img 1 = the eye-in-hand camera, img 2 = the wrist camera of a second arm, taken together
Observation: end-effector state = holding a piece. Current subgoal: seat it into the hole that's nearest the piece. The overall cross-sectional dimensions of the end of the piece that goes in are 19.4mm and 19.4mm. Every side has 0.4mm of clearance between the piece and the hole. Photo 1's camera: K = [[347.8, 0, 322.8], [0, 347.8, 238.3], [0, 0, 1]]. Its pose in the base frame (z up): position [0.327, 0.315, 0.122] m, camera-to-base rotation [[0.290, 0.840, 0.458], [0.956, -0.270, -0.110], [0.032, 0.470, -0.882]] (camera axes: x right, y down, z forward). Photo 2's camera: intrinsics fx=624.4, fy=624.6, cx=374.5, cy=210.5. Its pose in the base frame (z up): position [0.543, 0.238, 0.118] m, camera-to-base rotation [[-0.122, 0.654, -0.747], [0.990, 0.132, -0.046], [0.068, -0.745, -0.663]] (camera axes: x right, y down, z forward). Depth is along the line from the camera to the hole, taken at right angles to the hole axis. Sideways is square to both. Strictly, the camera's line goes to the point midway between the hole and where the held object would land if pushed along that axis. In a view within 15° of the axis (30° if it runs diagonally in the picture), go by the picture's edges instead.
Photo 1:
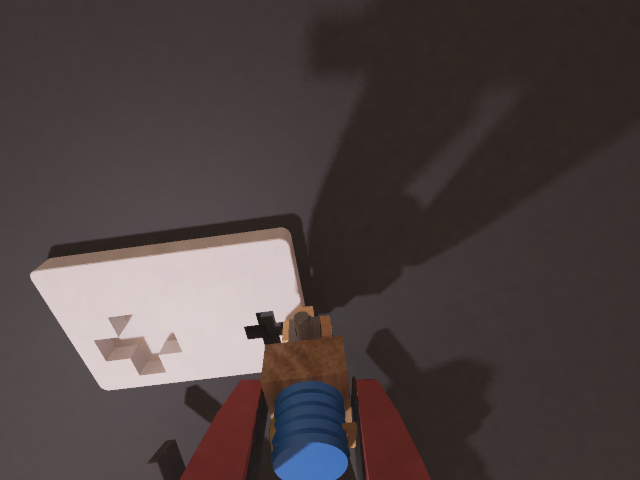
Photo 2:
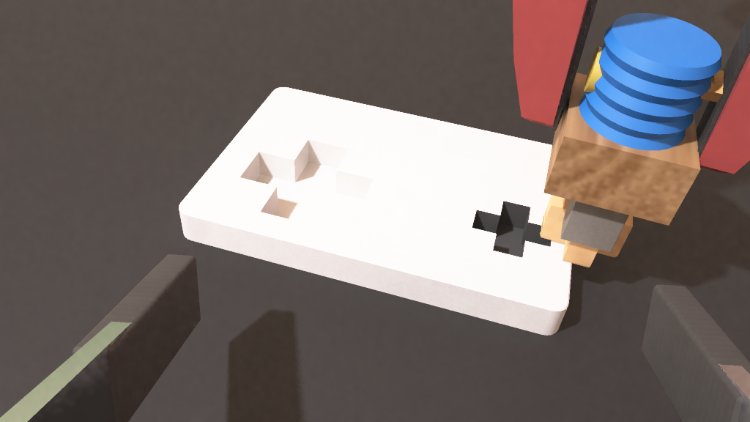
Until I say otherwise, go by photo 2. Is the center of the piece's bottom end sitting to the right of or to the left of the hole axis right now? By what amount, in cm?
right, 1.64 cm
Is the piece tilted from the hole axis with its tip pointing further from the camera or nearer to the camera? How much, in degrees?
further, 1 degree
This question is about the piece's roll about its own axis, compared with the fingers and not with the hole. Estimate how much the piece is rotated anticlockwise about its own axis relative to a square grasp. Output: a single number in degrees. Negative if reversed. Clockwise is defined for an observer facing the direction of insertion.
7
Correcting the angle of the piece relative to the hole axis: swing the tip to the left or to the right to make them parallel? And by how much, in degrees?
right, 1 degree
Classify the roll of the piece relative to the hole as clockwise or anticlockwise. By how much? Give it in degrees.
clockwise, 1 degree
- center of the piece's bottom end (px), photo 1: x=307, y=323
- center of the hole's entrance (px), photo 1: x=269, y=330
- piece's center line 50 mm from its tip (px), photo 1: x=310, y=443
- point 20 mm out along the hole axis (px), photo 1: x=263, y=367
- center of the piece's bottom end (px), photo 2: x=578, y=238
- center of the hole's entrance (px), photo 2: x=512, y=227
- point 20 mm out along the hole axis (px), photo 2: x=530, y=166
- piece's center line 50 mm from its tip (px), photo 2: x=653, y=66
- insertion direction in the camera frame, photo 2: [-0.07, 0.75, 0.66]
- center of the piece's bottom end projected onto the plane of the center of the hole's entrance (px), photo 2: x=577, y=240
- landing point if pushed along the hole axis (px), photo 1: x=307, y=323
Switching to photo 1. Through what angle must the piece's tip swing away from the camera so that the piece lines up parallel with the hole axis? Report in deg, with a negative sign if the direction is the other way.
1
